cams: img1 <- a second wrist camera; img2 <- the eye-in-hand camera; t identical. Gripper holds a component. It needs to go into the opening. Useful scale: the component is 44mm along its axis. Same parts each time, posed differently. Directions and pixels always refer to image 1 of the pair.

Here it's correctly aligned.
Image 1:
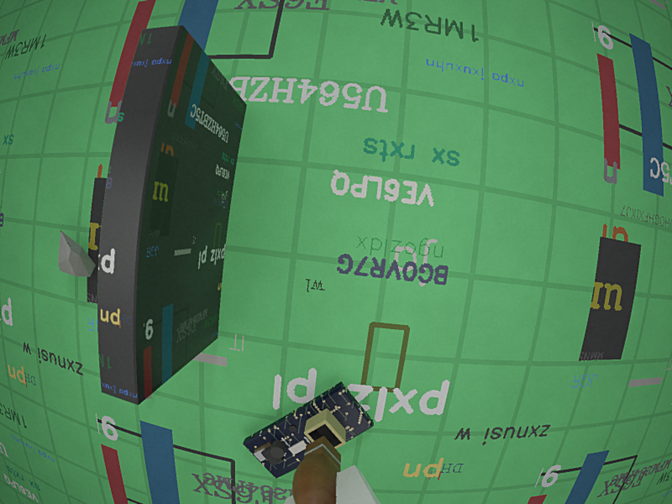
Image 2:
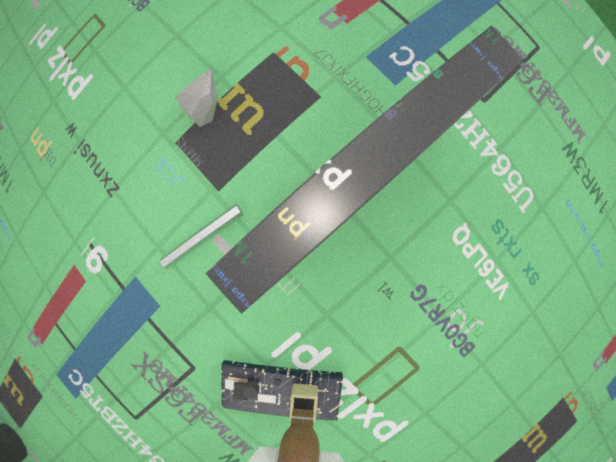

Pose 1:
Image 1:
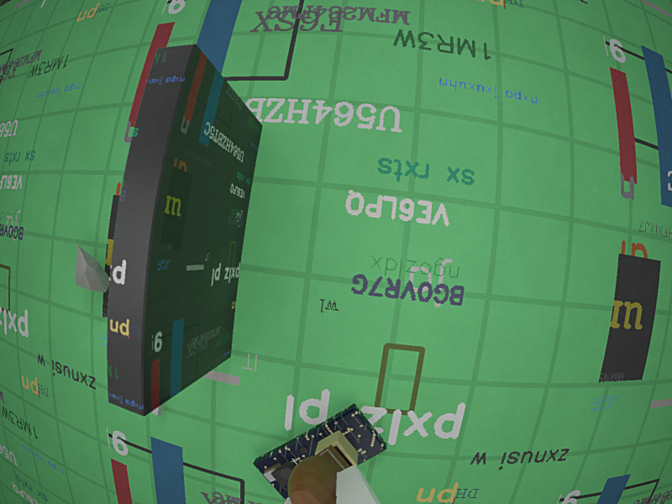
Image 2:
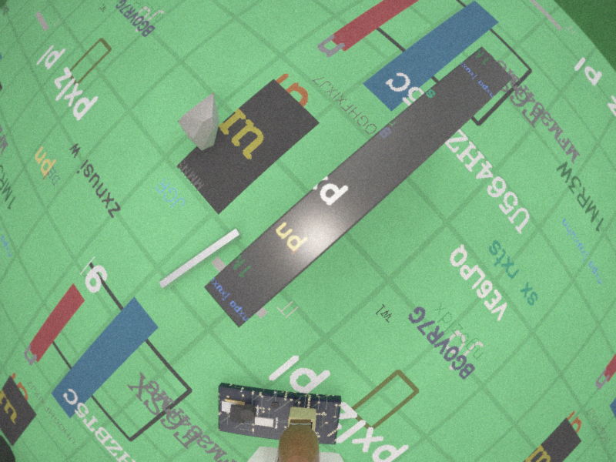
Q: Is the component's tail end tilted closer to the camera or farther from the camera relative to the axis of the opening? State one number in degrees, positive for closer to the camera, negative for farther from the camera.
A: 8.2
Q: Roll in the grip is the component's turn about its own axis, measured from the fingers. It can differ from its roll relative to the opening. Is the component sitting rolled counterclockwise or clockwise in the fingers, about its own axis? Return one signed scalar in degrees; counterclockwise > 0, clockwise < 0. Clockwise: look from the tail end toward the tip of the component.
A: 5.0
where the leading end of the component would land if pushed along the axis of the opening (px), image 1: [332, 457]
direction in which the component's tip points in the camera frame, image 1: [0.19, 0.18, 0.96]
